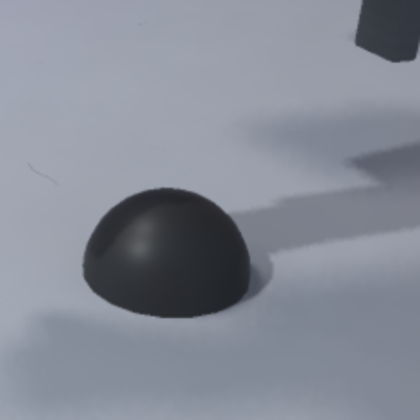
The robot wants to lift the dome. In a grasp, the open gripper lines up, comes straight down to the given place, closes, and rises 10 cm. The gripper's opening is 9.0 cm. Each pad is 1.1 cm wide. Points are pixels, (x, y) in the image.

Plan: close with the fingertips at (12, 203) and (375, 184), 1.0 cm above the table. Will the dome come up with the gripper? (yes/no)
no
